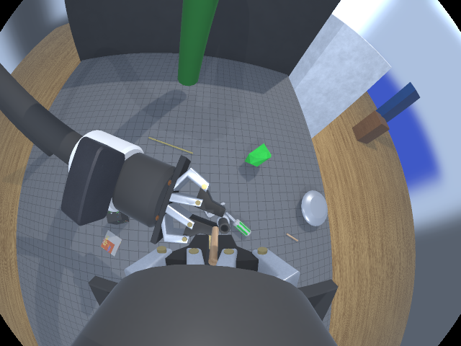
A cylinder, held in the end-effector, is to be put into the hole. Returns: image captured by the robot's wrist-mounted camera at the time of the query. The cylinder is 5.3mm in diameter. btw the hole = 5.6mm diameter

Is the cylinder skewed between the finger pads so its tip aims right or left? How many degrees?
0 deg
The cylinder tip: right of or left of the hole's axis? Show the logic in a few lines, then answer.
Tip at [215, 229], hole at [224, 228]
Gap along the axis ≈ 1.1 mm
Pushed straight in, it lands at [215, 228]
Its miss has a component of 9.0 px left
Scale that way ≈ 1.25 px/mm
Offset = 9.0 / 1.25 = 7.2 mm
Answer: left
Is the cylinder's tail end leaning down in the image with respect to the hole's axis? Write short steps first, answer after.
Tip at [215, 229]
30 mm back along its center line: [214, 247]
If it were straight, that would be at [215, 241]
The difference has a component of 6.5 px down in the image
At about 1.47 px/mm, that's 6.5 / 1.47 = 4.4 mm
Its tail end leans asin(4.4 / 30) = 8° that way, so its tip points up in the image
Answer: yes
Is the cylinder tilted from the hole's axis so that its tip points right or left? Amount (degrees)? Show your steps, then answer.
Tip at [215, 229]
30 mm back along its center line: [214, 247]
If it were straight, that would be at [215, 241]
The difference has a component of 1.4 px left
At about 1.61 px/mm, that's 1.4 / 1.61 = 0.9 mm
Its tail end leans asin(0.9 / 30) = 2° that way, so its tip points right
Answer: 2 deg right
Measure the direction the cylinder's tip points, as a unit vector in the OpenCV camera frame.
[-0.06, -0.07, 1.00]
